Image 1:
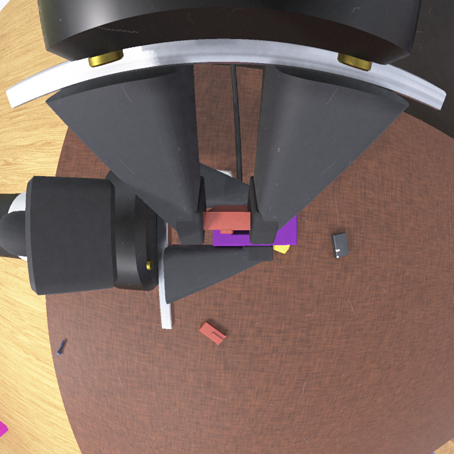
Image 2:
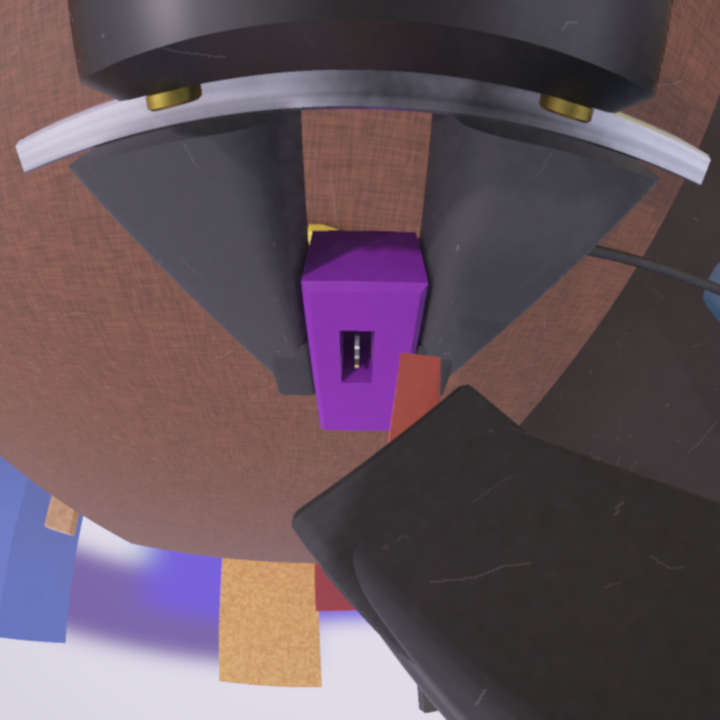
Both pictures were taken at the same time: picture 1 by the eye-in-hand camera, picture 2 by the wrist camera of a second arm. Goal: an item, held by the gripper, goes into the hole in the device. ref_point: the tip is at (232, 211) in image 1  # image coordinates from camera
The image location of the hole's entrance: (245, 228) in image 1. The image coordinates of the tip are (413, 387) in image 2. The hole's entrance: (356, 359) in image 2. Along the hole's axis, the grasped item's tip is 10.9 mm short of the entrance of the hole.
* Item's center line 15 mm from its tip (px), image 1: (229, 215)
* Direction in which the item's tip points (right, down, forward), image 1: [0.09, -0.16, 0.98]
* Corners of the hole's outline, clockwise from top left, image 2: (339, 330), (375, 331), (371, 383), (341, 382)
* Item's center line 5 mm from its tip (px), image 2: (411, 416)
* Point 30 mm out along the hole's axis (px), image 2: (354, 539)
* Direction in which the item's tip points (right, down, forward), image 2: [0.16, -0.67, 0.73]
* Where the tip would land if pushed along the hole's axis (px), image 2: (407, 331)
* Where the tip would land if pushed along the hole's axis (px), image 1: (231, 212)
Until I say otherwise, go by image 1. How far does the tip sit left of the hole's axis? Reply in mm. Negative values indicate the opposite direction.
+6.9
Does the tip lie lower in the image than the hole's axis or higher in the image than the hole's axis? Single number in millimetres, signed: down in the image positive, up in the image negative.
-7.9
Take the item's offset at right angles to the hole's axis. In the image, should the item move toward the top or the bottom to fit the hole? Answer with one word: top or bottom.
bottom
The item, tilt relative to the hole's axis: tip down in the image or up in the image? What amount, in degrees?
9° up
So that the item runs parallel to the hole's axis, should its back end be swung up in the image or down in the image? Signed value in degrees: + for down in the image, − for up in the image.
-9
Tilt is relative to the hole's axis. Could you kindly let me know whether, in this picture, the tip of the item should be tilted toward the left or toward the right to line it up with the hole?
The tip should be tilted toward the left.
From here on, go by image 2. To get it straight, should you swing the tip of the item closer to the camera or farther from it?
closer
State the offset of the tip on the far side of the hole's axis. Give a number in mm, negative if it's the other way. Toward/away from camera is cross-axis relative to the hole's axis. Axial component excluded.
-6.1
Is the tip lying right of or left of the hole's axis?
Right
